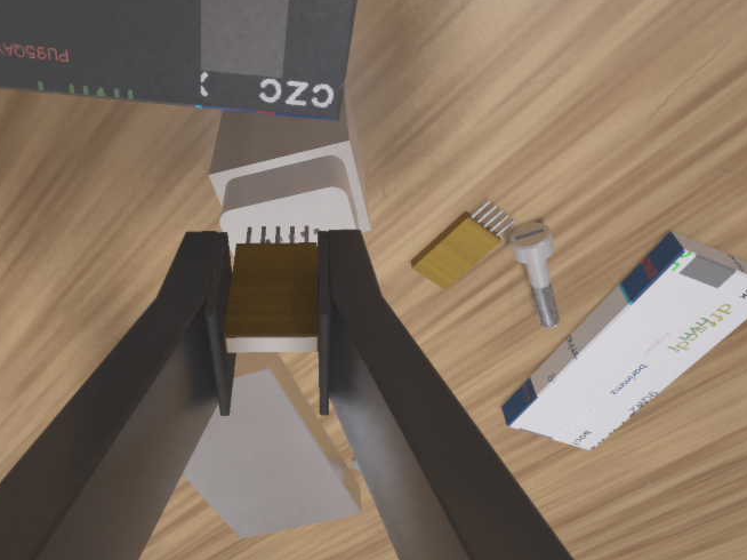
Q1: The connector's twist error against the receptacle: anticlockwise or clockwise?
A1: The twist error is clockwise.

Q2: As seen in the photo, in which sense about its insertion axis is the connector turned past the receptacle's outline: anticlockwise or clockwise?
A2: clockwise

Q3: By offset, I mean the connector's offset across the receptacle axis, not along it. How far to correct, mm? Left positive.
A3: -2.6 mm

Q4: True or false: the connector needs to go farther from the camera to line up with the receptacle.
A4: True

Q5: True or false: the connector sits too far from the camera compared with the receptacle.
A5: False
